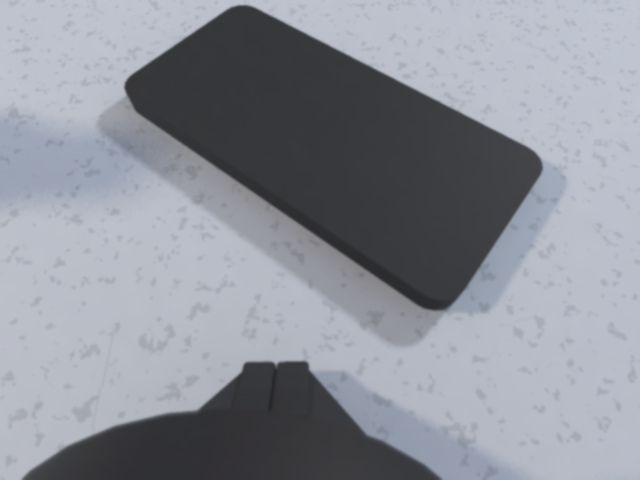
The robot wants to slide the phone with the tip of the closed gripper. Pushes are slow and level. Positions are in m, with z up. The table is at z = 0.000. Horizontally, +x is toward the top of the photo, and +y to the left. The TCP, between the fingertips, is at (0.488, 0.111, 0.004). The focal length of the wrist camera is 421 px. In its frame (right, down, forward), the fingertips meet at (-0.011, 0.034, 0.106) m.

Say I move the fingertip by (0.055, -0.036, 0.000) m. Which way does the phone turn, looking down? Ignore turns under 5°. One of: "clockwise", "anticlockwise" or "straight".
anticlockwise

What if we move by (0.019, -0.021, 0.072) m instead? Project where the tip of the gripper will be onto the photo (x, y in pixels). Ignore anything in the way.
(405, 97)

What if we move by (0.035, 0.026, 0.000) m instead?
(195, 251)

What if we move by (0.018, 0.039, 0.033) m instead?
(76, 252)
